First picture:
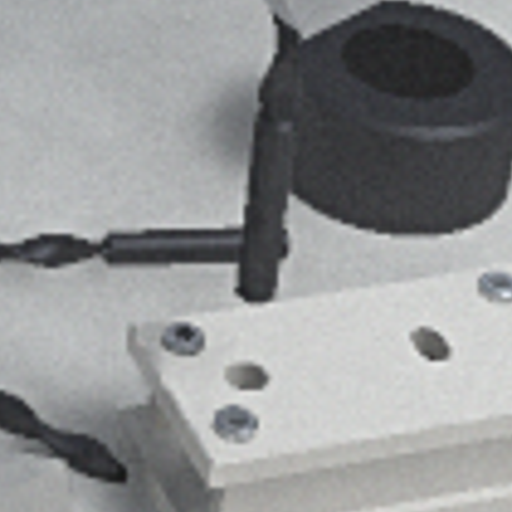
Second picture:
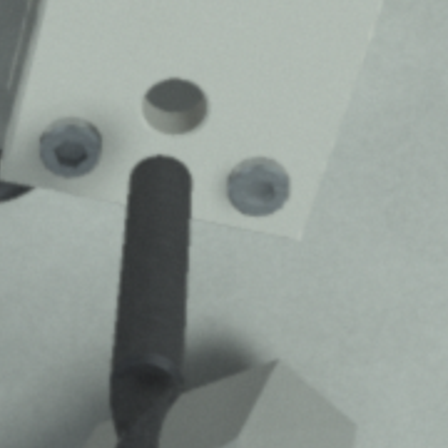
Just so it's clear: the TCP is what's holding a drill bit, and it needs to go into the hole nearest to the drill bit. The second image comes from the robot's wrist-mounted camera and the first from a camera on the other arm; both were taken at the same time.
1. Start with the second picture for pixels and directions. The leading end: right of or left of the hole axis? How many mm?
1.3 mm left

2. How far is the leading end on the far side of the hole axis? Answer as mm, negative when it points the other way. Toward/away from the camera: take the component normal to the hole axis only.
-0.6

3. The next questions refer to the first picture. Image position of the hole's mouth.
x=246, y=375

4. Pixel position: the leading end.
x=255, y=295

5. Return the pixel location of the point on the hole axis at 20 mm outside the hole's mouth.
x=265, y=255

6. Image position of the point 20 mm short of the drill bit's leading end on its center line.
x=270, y=166

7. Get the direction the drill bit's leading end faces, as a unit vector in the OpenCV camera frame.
[0.00, 0.86, 0.51]

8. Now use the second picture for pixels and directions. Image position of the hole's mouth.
x=174, y=108

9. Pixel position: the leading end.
x=161, y=178

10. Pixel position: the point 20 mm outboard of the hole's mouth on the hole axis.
x=178, y=235

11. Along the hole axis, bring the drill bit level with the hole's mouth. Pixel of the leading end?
x=159, y=103

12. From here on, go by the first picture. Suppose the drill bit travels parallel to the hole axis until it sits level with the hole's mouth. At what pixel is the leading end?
x=243, y=367
